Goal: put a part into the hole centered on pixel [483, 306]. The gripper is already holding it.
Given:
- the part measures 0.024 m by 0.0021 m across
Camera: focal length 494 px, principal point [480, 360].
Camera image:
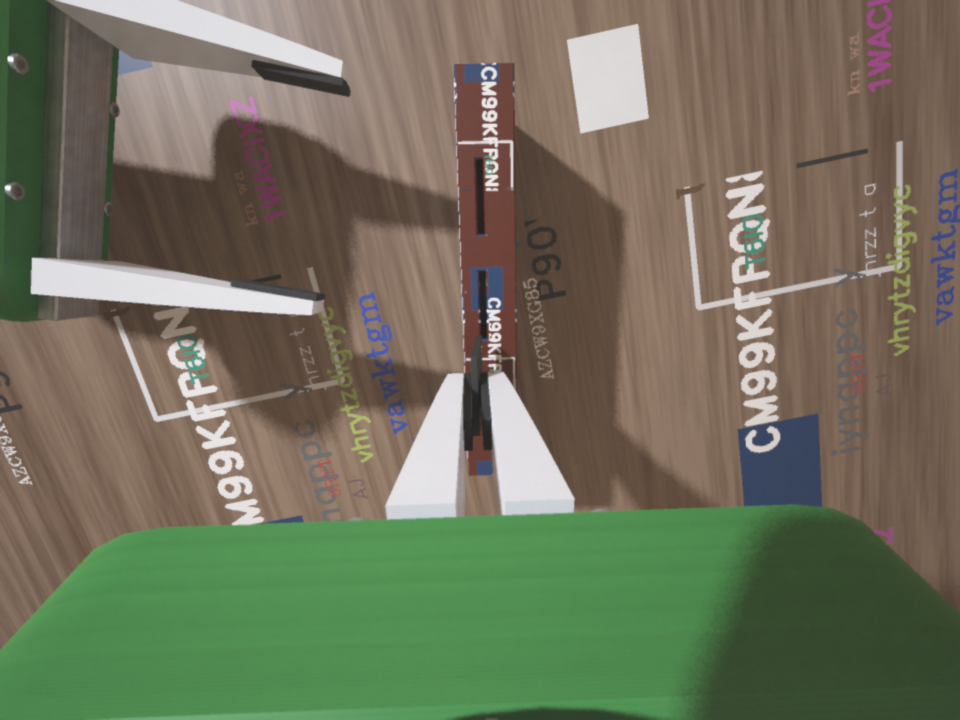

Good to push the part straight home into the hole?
Not yet. Swing the part's back end 3° right, pivoting on its leading end. Move the part 1.4 mm right and 20.9 mm toward the top of the picture. Then slide it straight in.
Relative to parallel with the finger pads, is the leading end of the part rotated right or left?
Right
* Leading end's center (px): [479, 368]
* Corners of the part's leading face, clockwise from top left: [475, 335], [481, 335], [483, 401], [477, 401]
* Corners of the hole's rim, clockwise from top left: [478, 271], [486, 271], [487, 339], [480, 339]
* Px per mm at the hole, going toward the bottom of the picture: 2.8
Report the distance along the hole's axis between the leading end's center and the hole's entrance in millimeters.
Hard to tell from nearly end-on: roughly 3 to 22 mm. A side view would help.
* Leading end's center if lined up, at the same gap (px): [483, 309]
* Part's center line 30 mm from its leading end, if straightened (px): [481, 395]
